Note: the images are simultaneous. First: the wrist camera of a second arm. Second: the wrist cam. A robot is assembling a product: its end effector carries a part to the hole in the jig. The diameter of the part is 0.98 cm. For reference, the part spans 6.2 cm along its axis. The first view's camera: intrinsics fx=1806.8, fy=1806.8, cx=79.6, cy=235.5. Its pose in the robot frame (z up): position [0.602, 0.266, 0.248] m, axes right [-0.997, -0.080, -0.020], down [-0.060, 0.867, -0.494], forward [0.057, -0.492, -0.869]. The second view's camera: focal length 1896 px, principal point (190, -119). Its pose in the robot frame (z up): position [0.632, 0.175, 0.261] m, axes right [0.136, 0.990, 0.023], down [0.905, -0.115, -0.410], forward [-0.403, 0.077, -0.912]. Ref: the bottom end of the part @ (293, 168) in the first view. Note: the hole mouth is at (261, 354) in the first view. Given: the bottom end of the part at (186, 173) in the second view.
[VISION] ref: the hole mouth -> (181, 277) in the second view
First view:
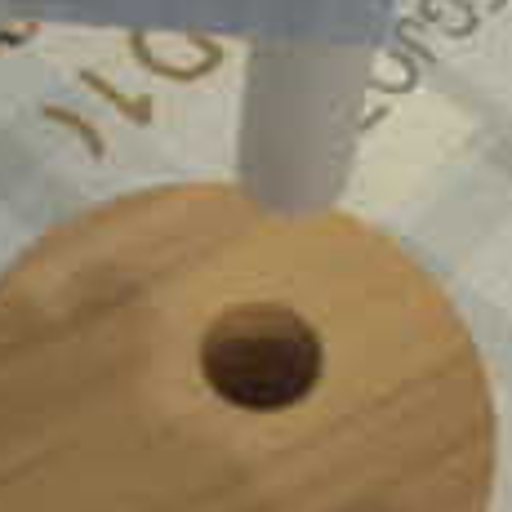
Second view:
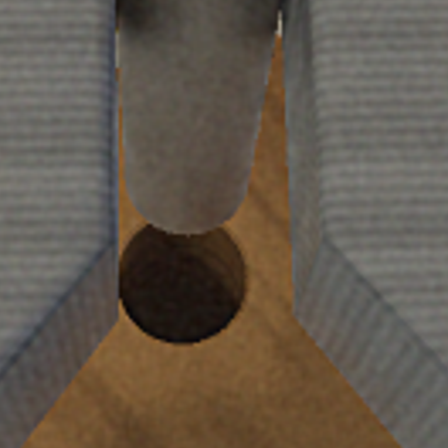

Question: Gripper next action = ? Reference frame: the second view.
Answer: It's lined up and straight, so push it straight in.

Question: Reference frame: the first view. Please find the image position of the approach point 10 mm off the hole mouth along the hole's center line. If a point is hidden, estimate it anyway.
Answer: (268, 310)

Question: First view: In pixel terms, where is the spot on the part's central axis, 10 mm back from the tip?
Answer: (303, 102)

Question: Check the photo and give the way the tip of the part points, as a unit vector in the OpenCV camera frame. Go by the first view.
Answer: [0.02, 0.50, 0.87]

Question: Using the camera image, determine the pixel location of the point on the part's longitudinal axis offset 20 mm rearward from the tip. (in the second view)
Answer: (192, 96)

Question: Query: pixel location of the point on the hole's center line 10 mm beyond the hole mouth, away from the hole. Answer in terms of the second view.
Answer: (183, 253)

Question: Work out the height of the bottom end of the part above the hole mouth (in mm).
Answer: 36.1 mm

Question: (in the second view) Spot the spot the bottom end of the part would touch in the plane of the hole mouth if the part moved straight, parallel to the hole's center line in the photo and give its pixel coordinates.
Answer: (178, 274)

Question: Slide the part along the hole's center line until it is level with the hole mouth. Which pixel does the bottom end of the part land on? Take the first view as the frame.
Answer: (264, 352)
